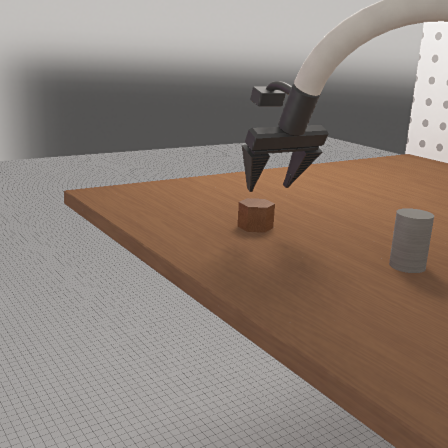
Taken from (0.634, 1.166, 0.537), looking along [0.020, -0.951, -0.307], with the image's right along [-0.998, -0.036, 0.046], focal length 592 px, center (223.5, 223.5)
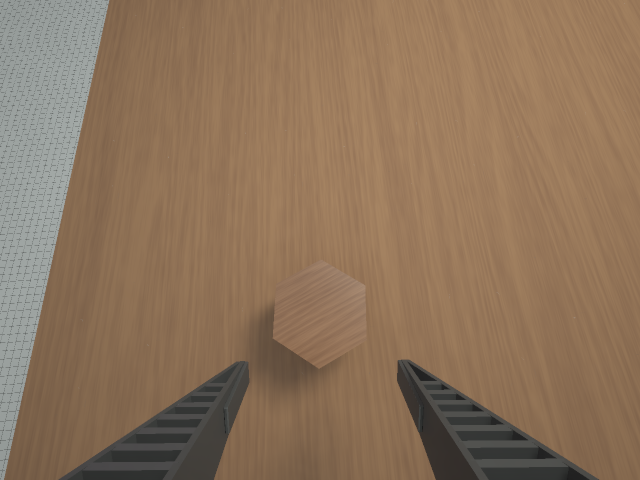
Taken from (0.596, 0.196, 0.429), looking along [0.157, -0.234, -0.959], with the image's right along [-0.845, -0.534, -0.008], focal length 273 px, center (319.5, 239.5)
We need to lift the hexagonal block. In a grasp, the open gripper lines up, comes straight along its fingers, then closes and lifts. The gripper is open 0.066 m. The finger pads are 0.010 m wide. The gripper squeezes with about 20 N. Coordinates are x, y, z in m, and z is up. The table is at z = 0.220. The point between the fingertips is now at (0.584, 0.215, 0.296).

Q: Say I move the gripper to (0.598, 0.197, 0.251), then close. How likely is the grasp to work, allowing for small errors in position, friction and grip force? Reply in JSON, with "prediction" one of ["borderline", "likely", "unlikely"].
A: {"prediction": "likely"}

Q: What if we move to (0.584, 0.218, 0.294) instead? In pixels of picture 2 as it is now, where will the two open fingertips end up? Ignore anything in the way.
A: (247, 378) and (393, 376)

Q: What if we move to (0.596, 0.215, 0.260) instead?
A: (248, 348) and (362, 347)

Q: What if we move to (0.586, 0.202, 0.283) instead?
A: (267, 341) and (398, 340)

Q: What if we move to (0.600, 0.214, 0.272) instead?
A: (237, 345) and (359, 344)
